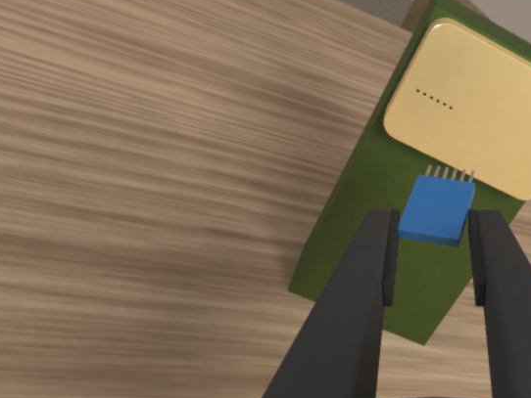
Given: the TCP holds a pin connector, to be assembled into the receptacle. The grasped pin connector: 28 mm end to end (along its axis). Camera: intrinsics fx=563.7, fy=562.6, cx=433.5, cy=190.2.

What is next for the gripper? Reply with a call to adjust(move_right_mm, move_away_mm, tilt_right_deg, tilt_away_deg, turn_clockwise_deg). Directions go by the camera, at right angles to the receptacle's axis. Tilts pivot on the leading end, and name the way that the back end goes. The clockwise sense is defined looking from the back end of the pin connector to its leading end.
adjust(-4.6, -8.9, 15, -16, 28)
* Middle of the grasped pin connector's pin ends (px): (451, 168)
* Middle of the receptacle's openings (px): (434, 99)
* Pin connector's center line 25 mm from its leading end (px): (430, 231)
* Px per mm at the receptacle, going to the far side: 2.8
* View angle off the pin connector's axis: 43°
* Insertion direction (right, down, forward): [0.00, -0.47, 0.88]
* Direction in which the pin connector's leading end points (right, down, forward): [0.24, -0.68, 0.69]
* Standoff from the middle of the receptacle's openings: 36.0 mm
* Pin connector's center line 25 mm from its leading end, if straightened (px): (454, 211)
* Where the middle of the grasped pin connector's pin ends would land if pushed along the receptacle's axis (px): (448, 123)
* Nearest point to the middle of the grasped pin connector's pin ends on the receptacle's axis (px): (434, 140)
